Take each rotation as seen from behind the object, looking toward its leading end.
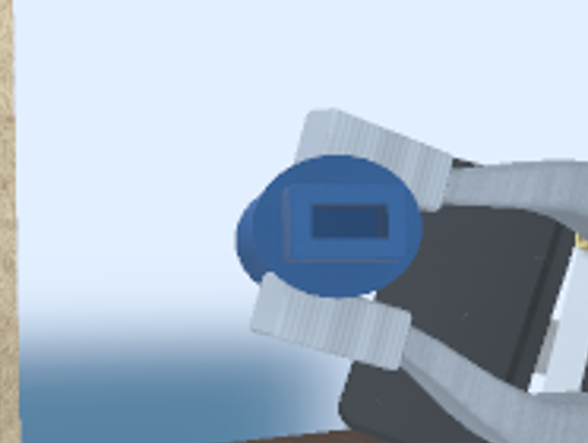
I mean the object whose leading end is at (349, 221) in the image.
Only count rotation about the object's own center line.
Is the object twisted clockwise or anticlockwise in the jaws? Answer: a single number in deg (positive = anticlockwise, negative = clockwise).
-16.0
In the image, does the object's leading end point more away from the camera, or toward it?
Toward
